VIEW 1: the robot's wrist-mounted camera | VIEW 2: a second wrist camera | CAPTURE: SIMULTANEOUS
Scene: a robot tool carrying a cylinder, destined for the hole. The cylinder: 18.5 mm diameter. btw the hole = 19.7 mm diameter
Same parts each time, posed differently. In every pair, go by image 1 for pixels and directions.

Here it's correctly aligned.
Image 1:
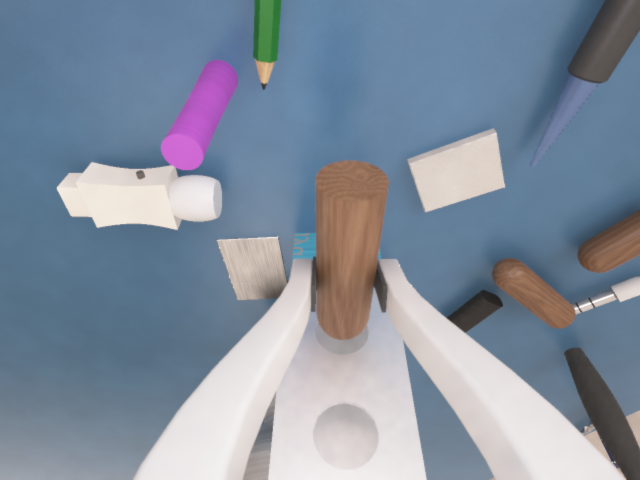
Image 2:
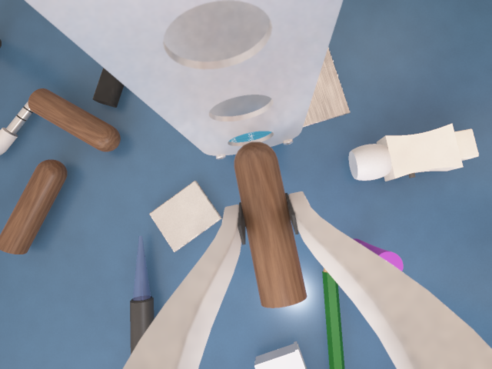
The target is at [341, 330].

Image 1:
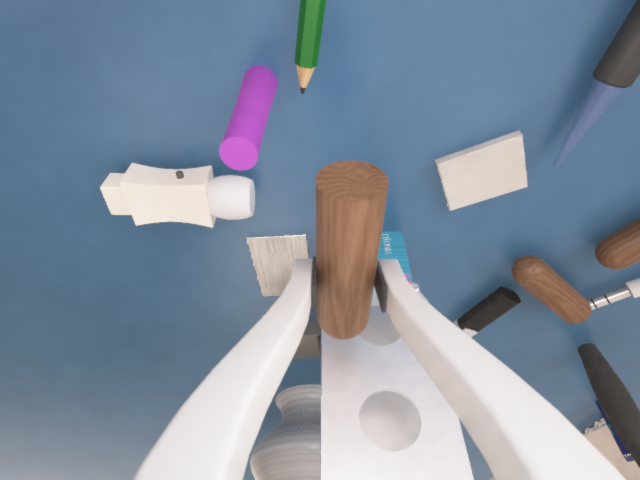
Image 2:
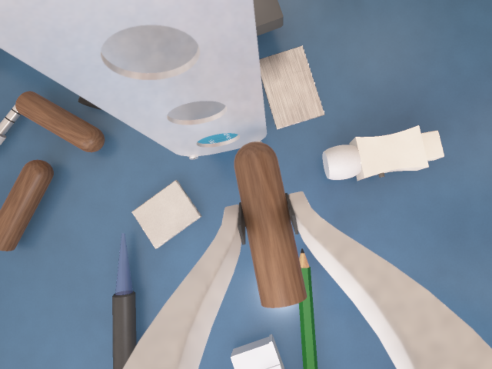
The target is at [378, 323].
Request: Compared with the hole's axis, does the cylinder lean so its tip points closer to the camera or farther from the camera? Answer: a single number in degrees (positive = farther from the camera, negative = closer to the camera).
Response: 0.0
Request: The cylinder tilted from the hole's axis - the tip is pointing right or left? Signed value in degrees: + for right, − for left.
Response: 0.0
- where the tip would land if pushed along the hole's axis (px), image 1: [341, 336]

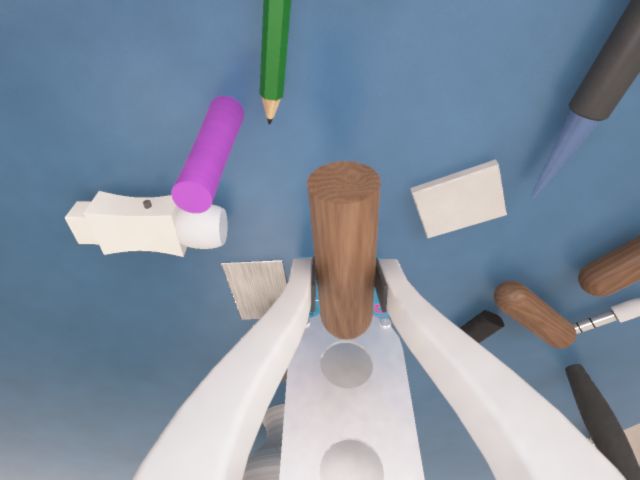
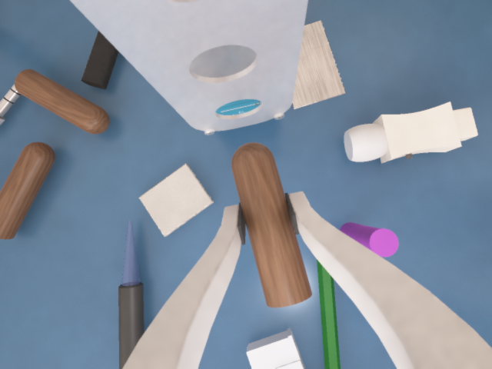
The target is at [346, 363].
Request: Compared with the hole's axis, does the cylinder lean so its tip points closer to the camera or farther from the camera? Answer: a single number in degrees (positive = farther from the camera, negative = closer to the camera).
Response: 0.9
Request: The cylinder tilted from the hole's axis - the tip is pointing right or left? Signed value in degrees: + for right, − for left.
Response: 3.4
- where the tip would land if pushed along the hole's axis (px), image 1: [345, 346]

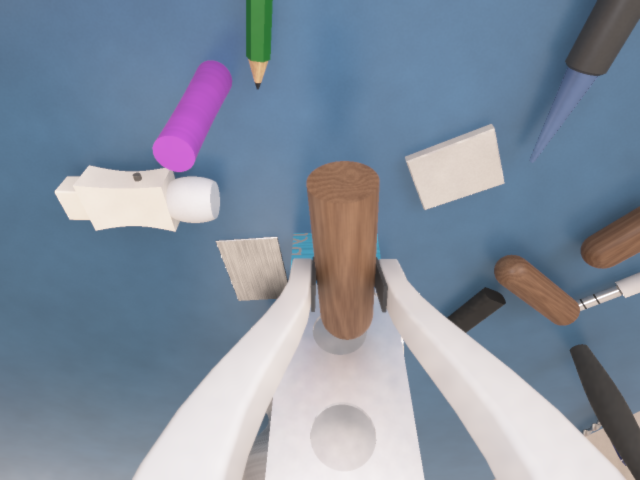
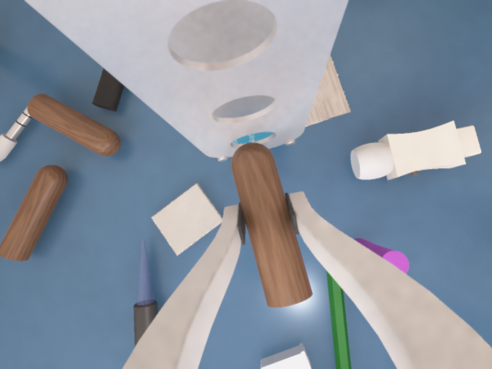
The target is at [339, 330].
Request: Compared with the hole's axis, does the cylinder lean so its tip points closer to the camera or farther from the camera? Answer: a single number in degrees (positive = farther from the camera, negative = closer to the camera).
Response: 0.5
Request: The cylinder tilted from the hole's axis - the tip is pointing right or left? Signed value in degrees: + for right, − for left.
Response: 2.5
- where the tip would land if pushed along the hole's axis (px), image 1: [347, 328]

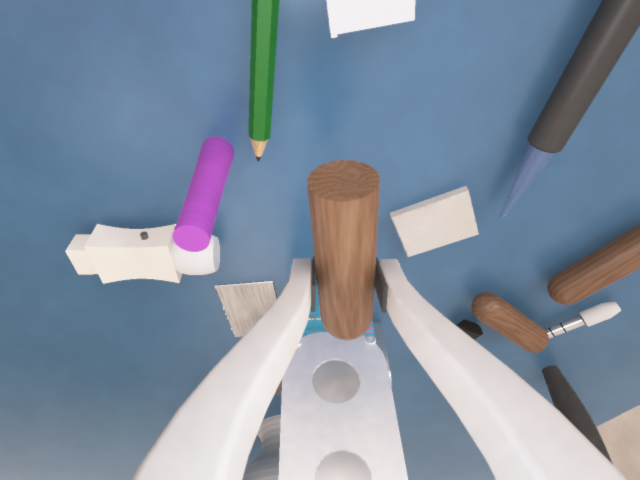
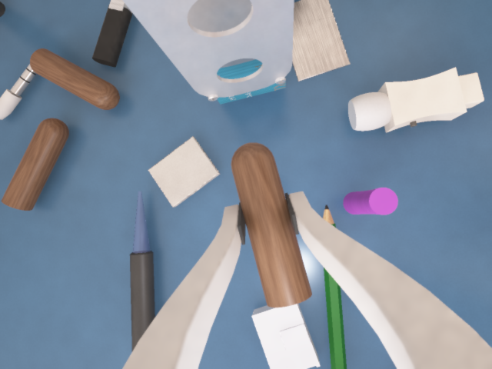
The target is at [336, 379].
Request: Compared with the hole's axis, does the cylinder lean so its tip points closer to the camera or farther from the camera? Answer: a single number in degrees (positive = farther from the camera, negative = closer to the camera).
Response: 0.5
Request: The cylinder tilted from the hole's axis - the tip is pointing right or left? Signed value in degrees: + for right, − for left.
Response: 3.5
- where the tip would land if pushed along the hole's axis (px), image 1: [343, 370]

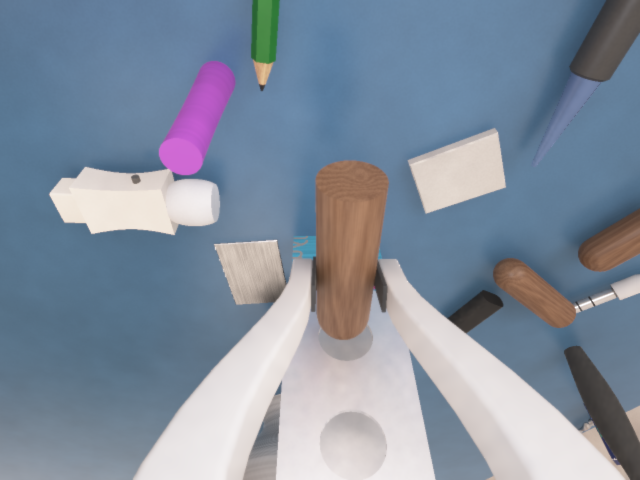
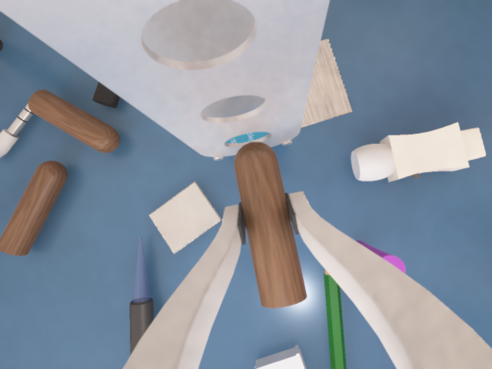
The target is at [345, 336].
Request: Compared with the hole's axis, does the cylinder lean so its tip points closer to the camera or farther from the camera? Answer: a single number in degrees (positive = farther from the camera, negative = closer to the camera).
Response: 0.0
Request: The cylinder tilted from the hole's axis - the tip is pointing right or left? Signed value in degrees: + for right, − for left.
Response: 0.0
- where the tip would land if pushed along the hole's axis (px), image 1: [341, 329]
